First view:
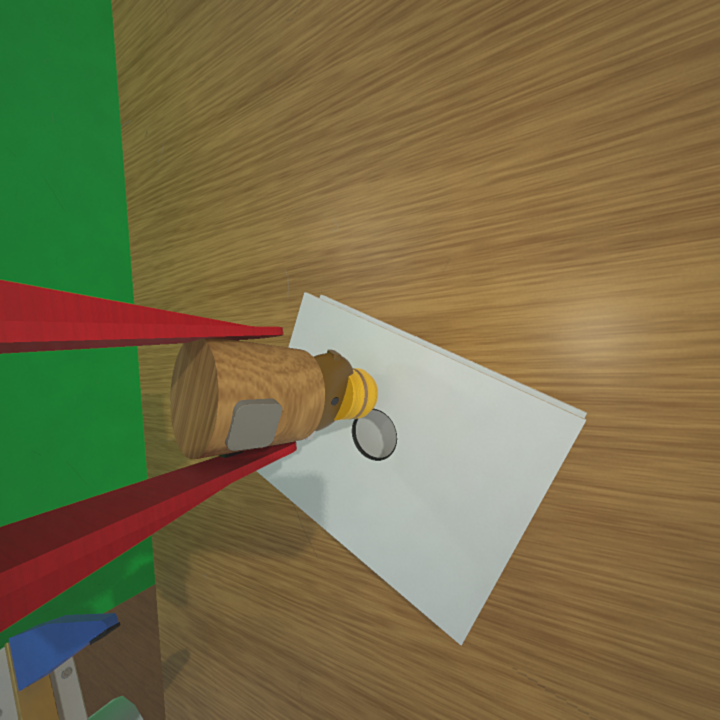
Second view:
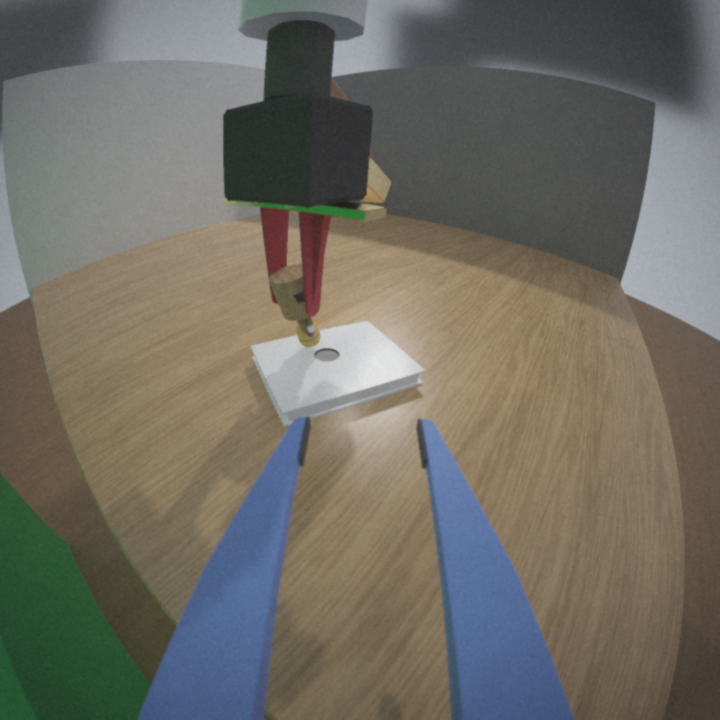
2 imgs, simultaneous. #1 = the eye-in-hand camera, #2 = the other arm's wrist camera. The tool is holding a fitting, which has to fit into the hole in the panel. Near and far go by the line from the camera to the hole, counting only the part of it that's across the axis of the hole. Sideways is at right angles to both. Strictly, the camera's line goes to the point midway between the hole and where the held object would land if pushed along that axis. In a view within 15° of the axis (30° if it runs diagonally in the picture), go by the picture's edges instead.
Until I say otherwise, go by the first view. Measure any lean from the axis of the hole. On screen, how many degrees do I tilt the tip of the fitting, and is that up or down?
10.0°, up
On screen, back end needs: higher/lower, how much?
Lower, 10.0°
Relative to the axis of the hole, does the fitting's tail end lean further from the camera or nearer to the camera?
further
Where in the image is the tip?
(363, 393)
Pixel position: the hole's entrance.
(373, 434)
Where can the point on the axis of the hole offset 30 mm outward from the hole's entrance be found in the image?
(324, 456)
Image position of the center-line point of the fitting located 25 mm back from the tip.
(307, 394)
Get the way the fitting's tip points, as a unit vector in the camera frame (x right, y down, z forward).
[0.71, 0.05, 0.71]
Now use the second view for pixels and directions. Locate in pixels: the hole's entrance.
(327, 354)
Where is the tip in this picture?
(311, 341)
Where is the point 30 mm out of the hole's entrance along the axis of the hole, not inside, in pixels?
(326, 319)
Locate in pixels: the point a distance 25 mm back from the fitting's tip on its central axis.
(302, 315)
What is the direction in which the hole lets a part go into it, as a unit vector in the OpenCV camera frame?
[-0.05, 0.82, 0.57]
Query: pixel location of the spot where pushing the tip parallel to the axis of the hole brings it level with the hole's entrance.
(311, 347)
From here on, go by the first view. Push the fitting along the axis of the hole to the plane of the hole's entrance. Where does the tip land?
(370, 391)
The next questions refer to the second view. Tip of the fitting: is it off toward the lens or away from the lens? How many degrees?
Away from the lens, 4.8°
